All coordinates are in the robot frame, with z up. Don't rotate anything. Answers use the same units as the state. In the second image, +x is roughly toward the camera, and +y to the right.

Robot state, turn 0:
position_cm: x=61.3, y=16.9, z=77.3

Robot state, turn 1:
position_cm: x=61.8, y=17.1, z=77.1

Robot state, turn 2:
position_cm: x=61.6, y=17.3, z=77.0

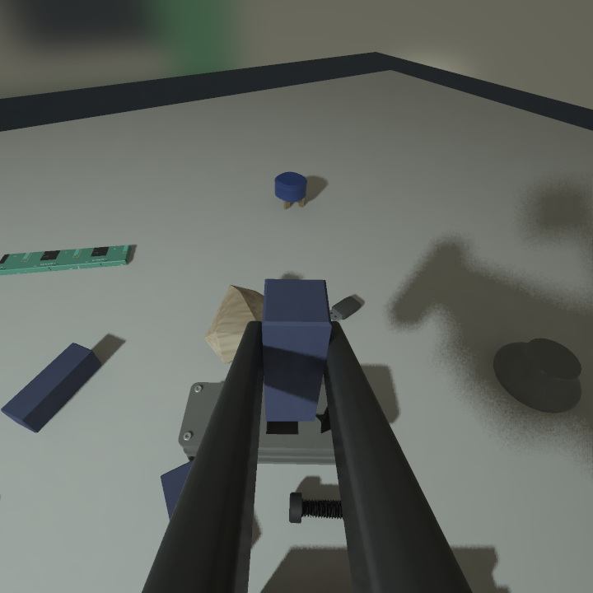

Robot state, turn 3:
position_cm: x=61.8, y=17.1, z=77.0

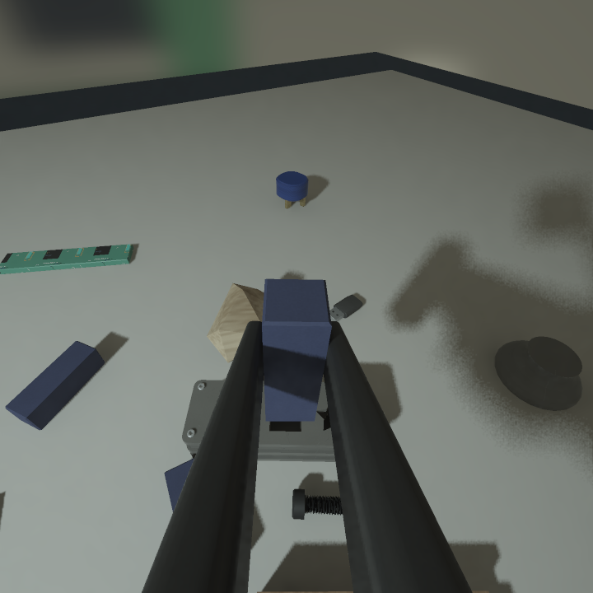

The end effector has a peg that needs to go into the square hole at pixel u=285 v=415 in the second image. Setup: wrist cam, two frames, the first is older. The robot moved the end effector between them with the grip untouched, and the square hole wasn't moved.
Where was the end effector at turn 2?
x=61.6, y=17.3, z=77.0
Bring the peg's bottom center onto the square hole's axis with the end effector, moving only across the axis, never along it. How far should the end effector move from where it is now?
x=-2.7, y=-0.1, z=0.0
